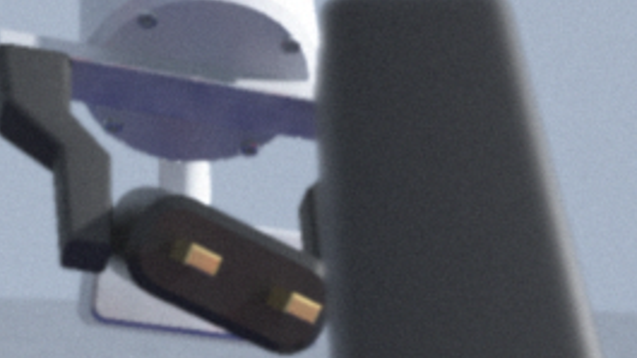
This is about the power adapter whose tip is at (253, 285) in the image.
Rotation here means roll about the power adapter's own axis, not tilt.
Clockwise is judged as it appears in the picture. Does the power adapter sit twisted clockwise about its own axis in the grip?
Yes
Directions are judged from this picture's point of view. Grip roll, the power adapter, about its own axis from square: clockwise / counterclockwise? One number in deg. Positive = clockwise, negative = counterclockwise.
17
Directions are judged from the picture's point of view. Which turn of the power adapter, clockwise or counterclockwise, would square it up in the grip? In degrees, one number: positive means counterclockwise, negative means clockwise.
17
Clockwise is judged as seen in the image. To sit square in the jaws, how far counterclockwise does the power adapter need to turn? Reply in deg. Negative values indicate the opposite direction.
17
